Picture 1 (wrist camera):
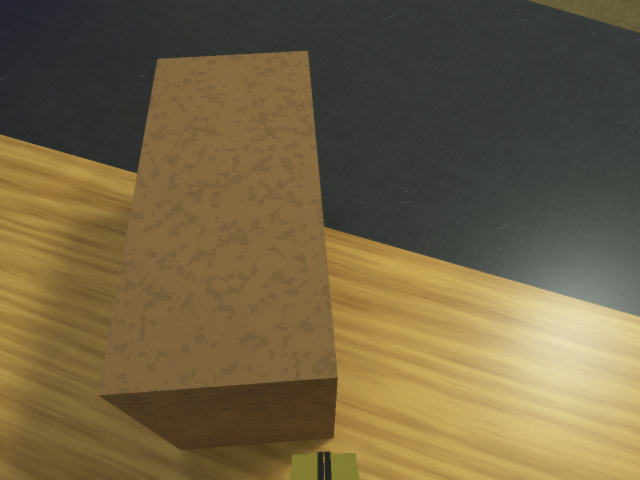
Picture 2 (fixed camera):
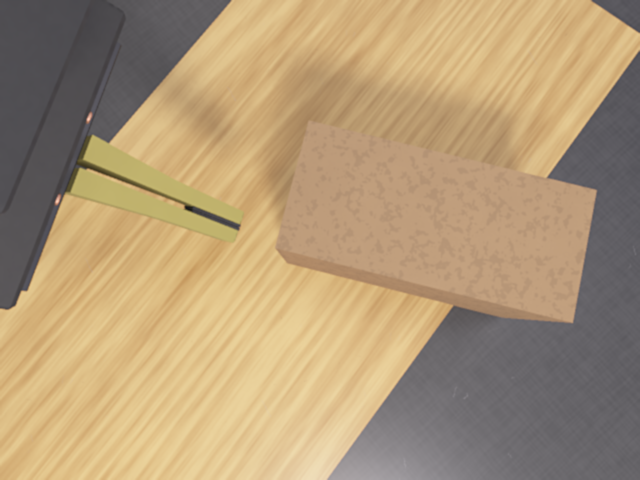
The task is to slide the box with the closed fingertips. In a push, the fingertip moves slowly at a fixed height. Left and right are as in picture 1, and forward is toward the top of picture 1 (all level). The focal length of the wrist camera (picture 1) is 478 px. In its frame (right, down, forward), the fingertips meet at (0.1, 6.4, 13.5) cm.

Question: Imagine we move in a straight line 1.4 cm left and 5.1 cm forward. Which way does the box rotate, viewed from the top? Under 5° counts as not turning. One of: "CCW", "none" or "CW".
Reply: none

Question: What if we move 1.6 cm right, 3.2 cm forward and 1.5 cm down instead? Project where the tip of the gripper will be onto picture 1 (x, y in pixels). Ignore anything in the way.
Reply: (369, 370)
